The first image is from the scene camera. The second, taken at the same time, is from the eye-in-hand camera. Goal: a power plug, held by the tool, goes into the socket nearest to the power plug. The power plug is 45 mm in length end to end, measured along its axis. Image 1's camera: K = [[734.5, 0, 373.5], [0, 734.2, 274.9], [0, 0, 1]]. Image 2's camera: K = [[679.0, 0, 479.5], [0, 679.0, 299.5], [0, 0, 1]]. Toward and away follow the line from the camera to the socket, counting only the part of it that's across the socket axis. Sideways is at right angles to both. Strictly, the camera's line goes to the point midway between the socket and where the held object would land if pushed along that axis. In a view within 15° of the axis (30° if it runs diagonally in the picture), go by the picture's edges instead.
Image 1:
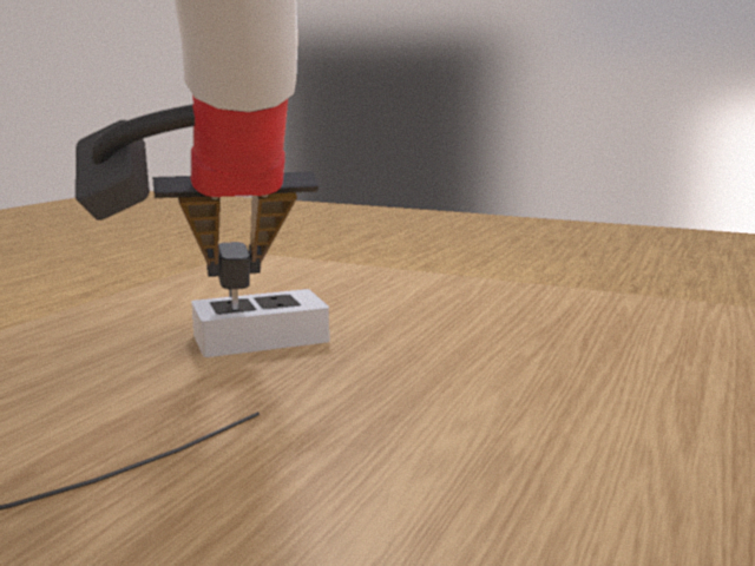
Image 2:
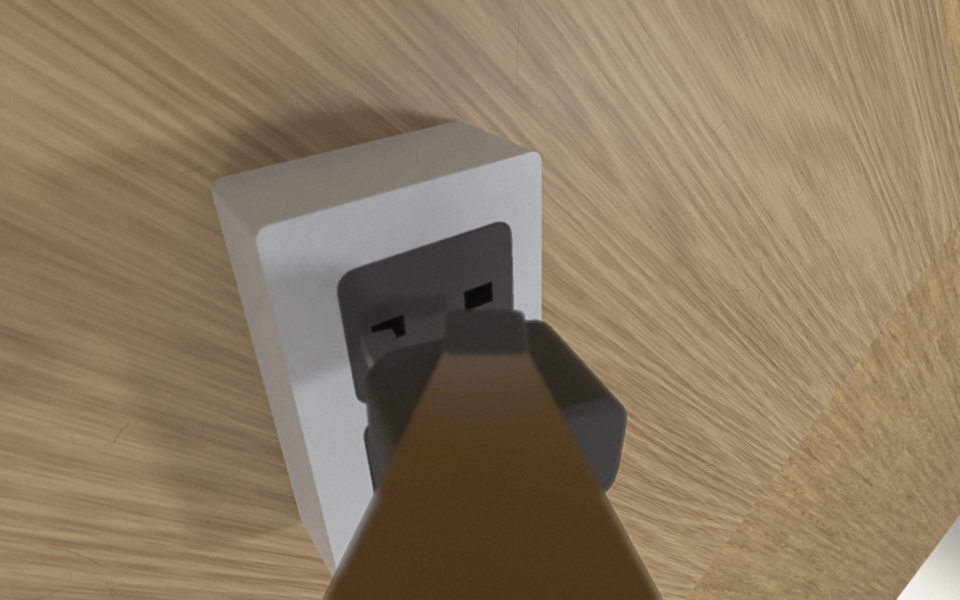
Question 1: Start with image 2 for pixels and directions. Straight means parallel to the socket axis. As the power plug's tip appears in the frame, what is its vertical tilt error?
Tip tilted up
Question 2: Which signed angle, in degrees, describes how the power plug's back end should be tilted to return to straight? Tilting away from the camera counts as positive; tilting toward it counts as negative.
+5°
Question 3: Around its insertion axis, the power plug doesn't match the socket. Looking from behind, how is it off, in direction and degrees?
Clockwise by 3°
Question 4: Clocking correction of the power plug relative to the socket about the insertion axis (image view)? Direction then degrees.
CCW 3 deg
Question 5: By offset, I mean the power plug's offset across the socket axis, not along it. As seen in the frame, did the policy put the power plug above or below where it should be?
Below
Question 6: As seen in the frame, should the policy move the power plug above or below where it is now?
Above
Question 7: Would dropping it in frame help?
No
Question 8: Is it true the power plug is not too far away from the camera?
Yes
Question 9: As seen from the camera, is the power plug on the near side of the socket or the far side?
near
